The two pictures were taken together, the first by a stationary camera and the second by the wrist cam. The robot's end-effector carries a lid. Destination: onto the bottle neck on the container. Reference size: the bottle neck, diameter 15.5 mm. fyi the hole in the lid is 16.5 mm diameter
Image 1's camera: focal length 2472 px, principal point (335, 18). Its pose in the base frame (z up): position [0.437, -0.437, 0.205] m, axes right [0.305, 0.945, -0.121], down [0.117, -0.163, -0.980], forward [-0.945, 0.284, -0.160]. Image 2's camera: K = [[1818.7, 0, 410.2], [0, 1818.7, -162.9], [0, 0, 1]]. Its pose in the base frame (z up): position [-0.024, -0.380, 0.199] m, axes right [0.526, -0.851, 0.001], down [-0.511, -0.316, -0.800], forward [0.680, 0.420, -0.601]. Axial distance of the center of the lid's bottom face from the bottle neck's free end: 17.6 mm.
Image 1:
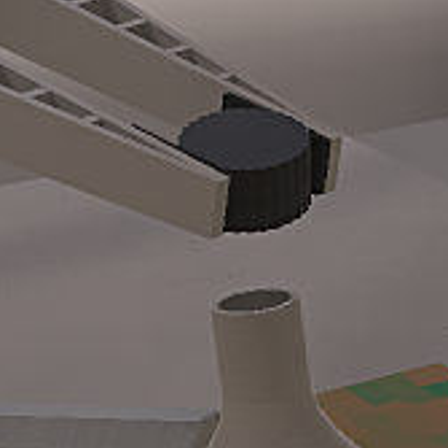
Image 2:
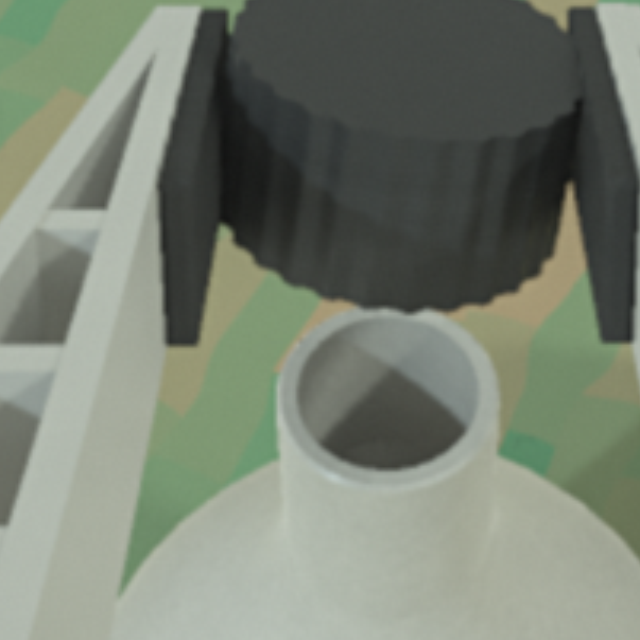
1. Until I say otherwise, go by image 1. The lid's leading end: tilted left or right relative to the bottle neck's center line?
left
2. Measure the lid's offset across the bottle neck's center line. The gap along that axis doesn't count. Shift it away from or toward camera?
Away
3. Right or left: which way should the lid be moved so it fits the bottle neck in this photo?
left
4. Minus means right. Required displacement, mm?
0.8 mm
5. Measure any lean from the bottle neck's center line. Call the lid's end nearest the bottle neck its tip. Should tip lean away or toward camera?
toward
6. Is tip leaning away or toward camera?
away
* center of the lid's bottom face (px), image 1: (246, 200)
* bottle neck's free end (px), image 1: (254, 300)
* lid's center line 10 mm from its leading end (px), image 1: (244, 147)
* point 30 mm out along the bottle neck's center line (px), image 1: (232, 128)
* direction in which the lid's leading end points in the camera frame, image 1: [0.01, 0.91, 0.42]
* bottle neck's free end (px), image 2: (387, 390)
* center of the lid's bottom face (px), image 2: (387, 205)
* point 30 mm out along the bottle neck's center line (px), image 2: (384, 77)
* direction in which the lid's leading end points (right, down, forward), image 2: [-0.14, 0.92, 0.37]
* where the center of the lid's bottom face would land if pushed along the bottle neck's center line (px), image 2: (388, 377)
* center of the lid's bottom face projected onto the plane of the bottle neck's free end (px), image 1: (259, 301)
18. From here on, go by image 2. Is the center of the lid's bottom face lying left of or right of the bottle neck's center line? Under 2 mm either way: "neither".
neither
